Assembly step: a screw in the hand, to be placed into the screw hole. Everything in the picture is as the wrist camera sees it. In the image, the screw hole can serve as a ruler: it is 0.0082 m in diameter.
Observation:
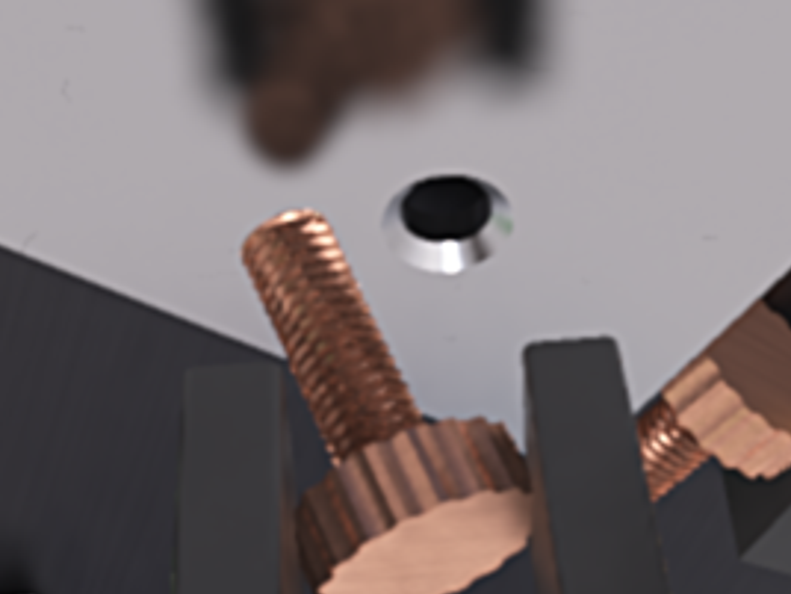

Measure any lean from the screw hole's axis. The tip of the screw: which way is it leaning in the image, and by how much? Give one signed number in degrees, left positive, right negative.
19.5°
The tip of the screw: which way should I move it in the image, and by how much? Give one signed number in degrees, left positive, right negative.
-19.5°
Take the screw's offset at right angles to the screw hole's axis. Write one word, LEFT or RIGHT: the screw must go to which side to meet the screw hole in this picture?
RIGHT
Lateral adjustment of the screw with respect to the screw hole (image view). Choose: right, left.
Right
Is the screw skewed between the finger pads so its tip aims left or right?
left
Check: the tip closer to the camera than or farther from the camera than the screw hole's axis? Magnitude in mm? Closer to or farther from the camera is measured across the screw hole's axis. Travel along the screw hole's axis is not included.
closer, 5.7 mm
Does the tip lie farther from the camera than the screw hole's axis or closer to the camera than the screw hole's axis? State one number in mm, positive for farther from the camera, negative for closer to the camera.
-5.7
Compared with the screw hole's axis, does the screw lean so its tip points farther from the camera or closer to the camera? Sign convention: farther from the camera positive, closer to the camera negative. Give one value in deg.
-15.7
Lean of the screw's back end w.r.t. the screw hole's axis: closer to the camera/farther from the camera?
farther
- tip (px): (283, 236)
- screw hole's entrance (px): (447, 223)
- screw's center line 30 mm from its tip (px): (429, 547)
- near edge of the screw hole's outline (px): (446, 188)
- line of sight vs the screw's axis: 60.6°
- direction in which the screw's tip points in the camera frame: [-0.42, -0.83, 0.37]
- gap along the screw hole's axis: 6.4 mm
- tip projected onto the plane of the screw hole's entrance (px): (281, 183)
